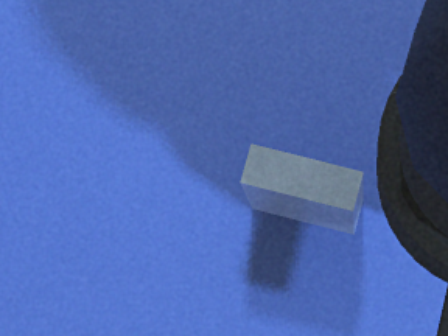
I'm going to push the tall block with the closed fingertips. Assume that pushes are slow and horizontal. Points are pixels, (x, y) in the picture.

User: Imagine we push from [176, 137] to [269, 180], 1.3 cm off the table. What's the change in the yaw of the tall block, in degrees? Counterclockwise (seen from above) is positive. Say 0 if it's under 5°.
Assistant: 0
